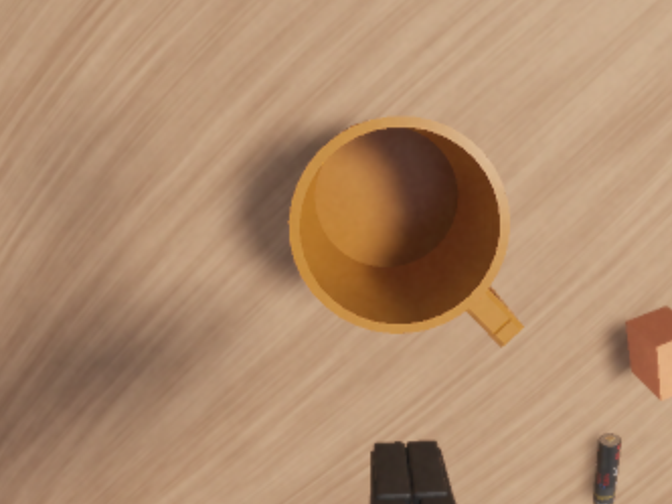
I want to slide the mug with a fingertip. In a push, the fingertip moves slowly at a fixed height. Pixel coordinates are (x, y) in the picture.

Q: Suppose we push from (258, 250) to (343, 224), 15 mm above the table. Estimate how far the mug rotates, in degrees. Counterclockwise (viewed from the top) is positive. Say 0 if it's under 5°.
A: 0

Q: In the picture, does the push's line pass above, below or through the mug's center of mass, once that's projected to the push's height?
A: Through it

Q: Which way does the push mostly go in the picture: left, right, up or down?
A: right
